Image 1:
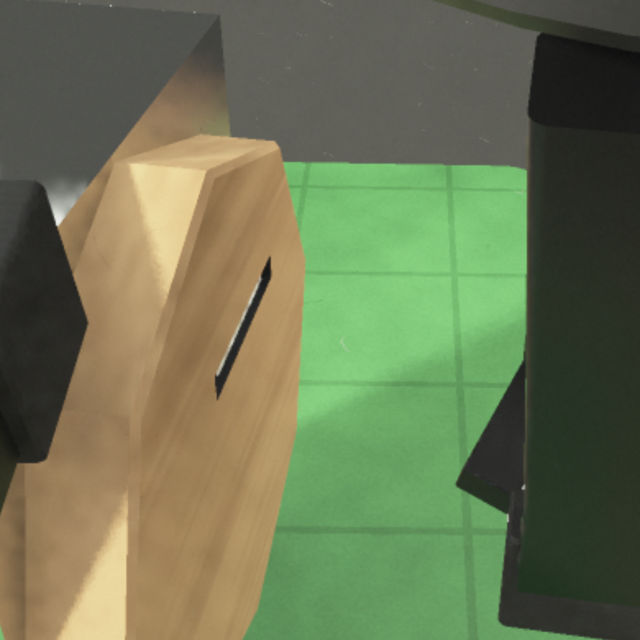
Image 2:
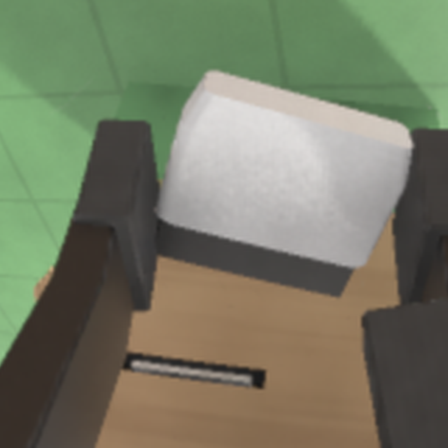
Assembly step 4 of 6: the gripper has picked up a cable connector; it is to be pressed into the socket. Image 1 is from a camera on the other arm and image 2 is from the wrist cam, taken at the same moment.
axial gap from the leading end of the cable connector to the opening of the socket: 40 mm
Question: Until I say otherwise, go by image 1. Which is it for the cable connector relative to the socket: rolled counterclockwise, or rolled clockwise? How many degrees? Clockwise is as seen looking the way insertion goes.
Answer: counterclockwise, 5 degrees
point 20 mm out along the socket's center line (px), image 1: (373, 336)
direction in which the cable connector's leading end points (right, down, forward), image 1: [-0.88, -0.45, 0.16]
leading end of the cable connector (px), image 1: (501, 399)
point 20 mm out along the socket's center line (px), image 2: (181, 318)
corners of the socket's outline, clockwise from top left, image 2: (119, 350), (267, 369), (264, 389), (114, 369)
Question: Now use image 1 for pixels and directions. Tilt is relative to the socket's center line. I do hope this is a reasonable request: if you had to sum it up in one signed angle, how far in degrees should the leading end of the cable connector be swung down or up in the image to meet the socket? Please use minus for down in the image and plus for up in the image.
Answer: -22°
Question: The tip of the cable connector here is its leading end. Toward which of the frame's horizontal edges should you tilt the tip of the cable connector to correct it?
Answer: Toward the bottom edge
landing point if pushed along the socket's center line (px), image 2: (250, 385)
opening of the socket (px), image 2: (190, 370)
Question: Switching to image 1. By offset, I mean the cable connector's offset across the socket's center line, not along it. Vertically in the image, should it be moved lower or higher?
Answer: Higher
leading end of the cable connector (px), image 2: (247, 269)
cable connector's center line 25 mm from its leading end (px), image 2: (299, 137)
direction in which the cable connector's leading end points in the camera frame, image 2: [-0.31, 0.81, 0.50]
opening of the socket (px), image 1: (245, 322)
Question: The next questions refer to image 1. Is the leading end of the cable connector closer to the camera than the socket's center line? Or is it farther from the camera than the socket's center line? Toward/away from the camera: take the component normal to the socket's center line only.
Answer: closer
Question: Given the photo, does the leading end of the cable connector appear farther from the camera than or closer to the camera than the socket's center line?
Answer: closer
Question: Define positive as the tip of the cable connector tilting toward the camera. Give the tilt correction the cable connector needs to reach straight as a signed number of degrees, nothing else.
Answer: 2
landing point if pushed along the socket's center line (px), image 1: (220, 368)
